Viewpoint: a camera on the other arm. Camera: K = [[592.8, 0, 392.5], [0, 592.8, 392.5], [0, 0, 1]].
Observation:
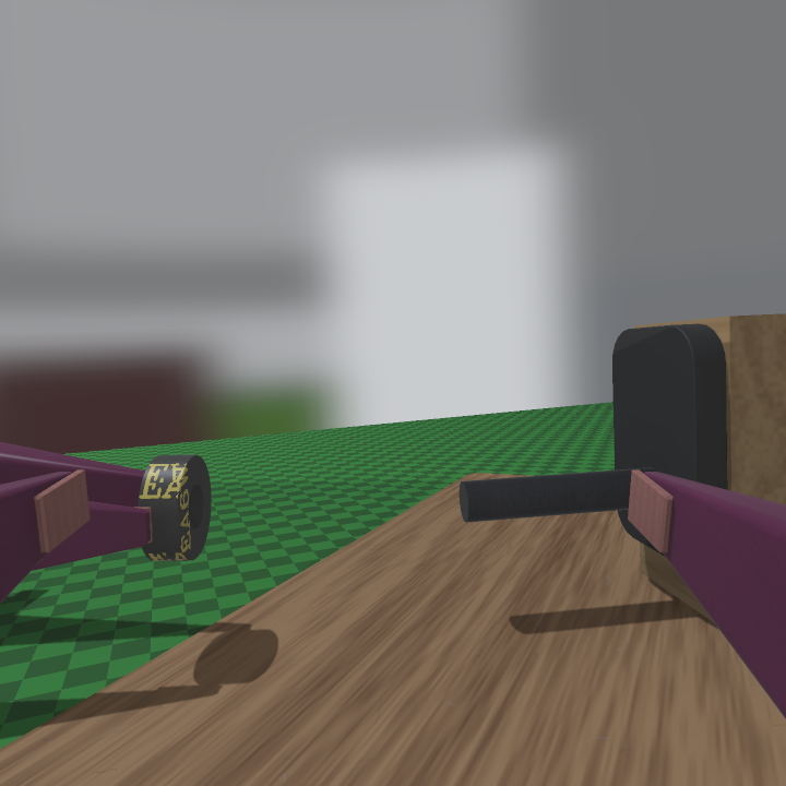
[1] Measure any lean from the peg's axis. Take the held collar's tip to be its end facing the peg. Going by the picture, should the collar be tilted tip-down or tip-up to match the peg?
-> tip-up
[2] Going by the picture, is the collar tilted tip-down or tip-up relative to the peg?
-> tip-down
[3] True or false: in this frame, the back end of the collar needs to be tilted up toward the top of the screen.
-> False
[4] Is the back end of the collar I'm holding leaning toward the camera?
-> No.
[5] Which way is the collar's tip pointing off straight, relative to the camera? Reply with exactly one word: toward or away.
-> toward
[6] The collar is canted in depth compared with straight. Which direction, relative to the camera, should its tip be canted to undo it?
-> Away from the camera
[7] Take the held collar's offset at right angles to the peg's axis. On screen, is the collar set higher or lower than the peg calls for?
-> higher
